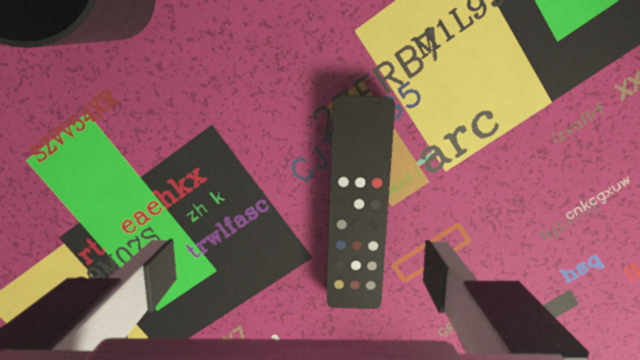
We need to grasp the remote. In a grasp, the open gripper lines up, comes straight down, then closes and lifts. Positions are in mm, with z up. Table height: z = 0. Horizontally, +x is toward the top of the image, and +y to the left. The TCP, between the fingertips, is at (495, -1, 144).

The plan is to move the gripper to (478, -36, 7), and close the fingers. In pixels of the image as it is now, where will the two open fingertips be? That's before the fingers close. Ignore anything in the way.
(290, 204) and (426, 204)

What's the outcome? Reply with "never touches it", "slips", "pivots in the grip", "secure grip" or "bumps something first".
secure grip
